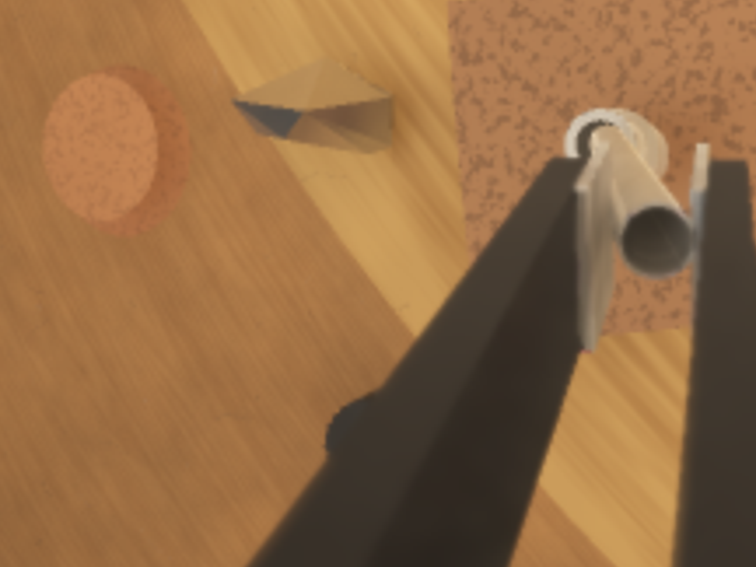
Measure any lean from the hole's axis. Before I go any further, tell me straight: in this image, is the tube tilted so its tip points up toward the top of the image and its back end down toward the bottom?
Yes
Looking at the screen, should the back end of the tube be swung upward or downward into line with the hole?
upward
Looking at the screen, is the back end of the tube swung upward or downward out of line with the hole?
downward
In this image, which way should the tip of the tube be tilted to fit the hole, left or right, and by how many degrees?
Right, 9 degrees
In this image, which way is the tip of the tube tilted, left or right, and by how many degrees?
Left, 9 degrees
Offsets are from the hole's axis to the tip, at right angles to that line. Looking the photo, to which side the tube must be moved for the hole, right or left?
Left
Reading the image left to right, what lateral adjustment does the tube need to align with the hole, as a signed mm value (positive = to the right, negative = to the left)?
-2.1 mm
